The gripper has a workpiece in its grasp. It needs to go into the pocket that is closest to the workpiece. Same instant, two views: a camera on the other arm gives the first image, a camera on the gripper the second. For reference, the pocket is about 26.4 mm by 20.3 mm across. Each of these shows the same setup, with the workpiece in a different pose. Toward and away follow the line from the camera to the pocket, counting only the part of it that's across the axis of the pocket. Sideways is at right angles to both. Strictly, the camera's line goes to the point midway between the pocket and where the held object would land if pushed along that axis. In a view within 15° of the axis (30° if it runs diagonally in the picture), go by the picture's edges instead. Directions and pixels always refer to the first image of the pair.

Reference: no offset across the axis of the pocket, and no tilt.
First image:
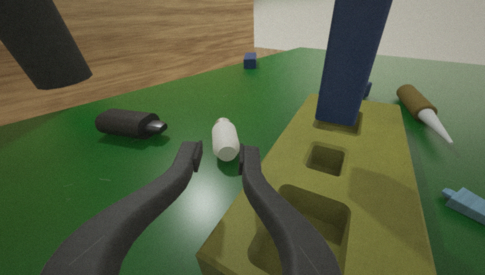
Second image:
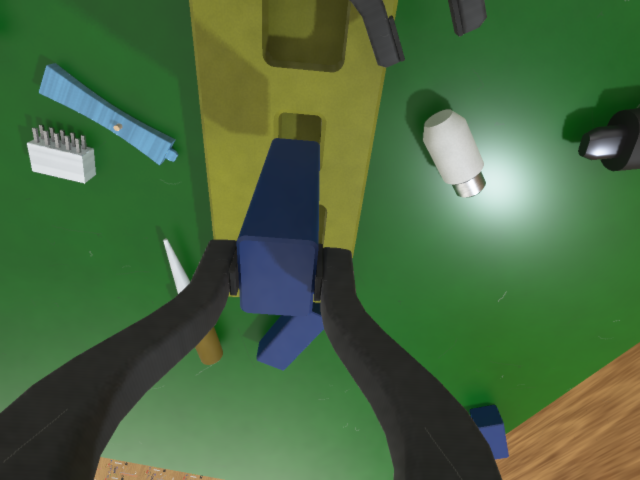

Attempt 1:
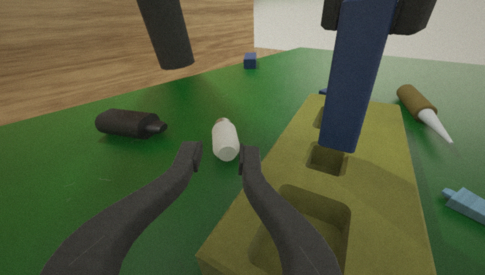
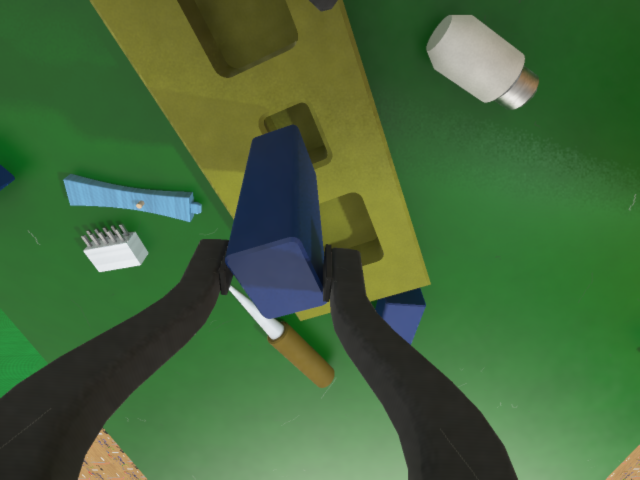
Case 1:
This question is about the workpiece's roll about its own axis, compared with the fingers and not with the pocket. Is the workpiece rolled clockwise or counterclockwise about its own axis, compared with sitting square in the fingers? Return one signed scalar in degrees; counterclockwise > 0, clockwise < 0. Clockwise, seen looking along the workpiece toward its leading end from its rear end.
23
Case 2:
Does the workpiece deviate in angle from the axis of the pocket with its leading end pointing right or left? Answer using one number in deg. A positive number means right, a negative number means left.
2
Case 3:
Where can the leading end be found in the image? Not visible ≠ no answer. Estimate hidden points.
(338, 140)
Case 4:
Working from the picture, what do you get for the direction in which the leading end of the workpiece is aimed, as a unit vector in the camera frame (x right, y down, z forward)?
[0.04, 0.88, 0.48]

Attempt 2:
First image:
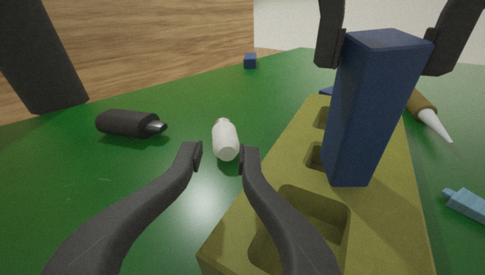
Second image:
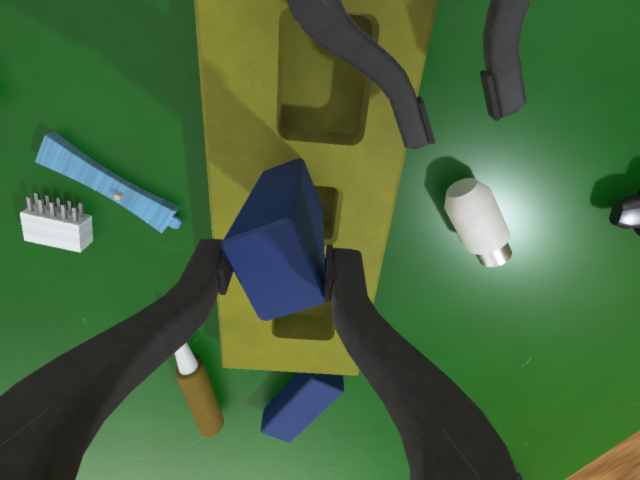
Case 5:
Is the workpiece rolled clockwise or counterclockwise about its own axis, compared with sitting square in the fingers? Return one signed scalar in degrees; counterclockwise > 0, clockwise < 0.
25
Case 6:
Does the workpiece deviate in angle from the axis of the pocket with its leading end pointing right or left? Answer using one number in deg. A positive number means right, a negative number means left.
0
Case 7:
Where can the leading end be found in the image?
(341, 169)
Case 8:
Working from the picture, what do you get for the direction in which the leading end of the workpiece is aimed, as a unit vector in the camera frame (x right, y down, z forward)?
[0.10, 0.78, 0.62]
